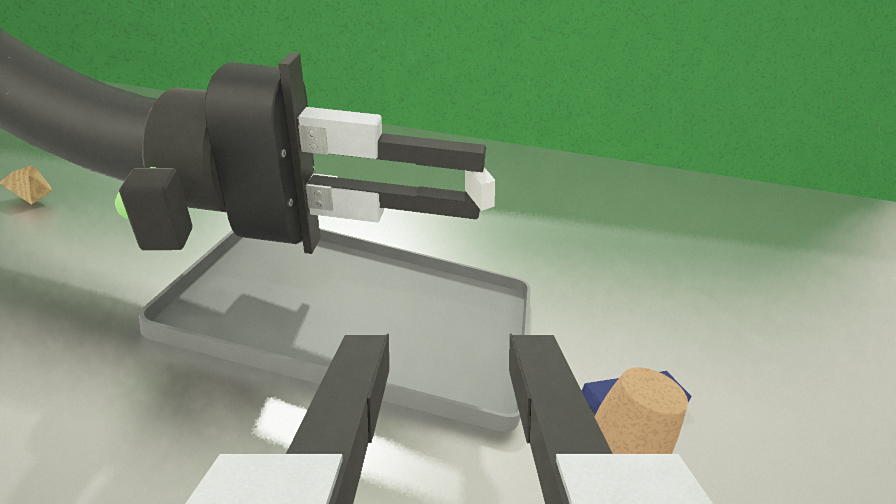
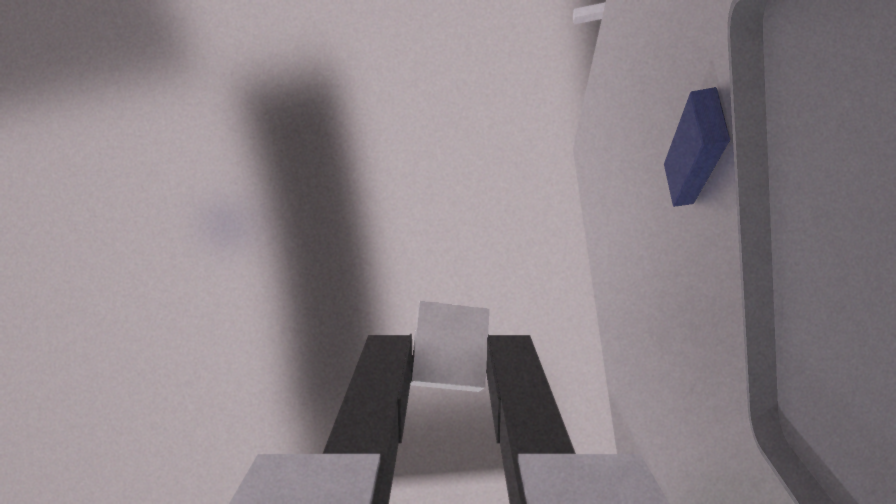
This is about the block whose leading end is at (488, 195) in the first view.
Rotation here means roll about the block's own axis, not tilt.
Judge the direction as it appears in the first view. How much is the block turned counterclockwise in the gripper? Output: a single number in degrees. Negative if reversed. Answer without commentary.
8
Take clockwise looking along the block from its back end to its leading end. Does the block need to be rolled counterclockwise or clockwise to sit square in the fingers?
counterclockwise
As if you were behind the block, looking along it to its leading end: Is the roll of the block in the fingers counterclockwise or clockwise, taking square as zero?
clockwise
